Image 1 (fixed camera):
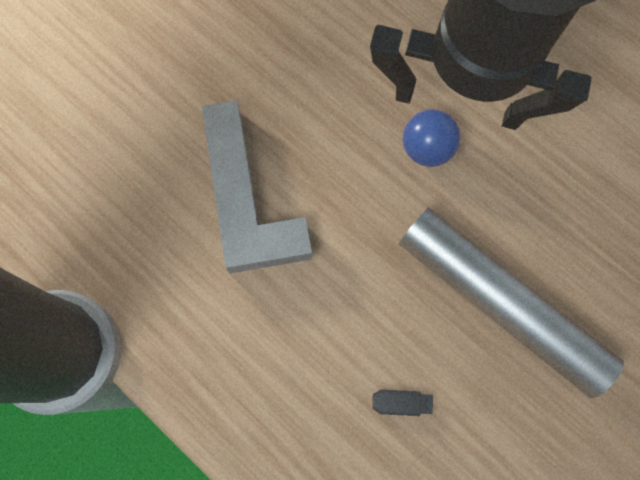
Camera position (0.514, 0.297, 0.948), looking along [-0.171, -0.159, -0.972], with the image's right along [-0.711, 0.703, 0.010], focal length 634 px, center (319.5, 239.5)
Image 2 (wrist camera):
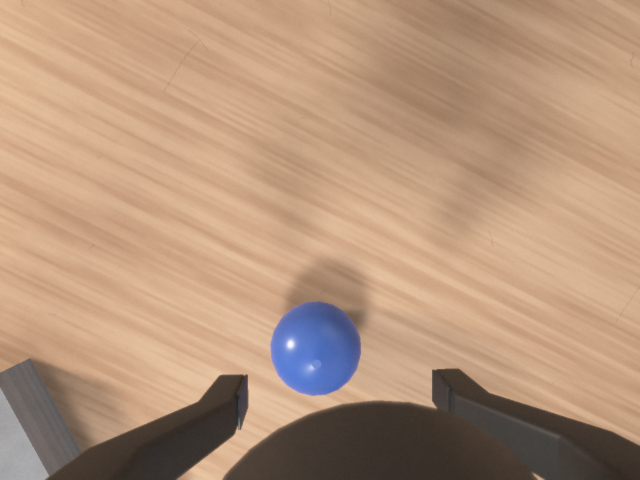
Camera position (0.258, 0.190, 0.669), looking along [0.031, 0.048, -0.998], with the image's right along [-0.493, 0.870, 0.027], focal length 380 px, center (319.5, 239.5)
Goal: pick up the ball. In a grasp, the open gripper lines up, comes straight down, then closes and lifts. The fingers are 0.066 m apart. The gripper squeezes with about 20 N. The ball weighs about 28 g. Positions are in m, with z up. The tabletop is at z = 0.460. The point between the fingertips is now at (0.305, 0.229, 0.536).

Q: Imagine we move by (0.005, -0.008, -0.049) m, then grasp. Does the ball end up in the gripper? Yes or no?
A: Yes
